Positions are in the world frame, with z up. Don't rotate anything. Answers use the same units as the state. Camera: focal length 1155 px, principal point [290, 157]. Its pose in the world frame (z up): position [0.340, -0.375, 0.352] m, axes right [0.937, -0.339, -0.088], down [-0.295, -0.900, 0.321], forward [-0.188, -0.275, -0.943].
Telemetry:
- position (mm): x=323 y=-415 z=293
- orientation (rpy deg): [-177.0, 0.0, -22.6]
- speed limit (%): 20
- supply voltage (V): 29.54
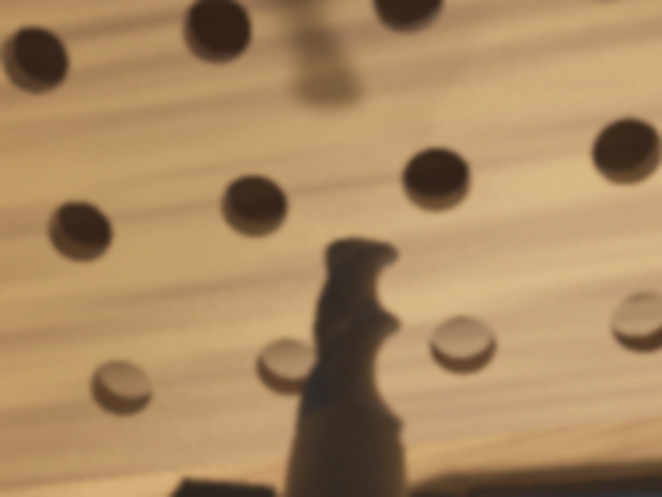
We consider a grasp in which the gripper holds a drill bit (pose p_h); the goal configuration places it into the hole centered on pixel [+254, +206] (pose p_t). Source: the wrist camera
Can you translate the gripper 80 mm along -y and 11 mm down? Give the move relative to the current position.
x=0 y=-80 z=-11

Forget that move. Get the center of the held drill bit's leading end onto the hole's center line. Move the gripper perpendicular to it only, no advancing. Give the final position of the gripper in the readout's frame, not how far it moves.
x=308 y=-414 z=293
